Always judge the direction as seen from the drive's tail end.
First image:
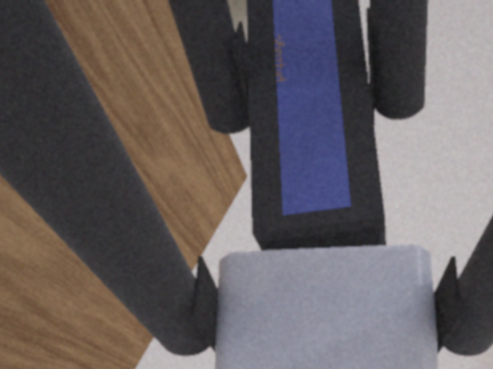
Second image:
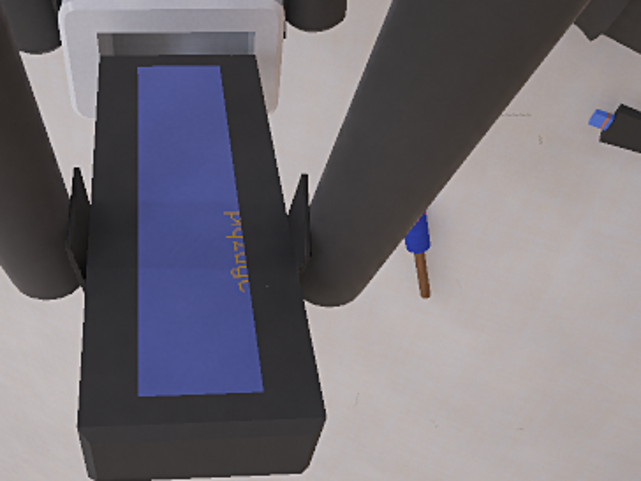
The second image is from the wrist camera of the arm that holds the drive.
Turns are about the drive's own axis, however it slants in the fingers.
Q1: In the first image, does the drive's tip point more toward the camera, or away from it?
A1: toward
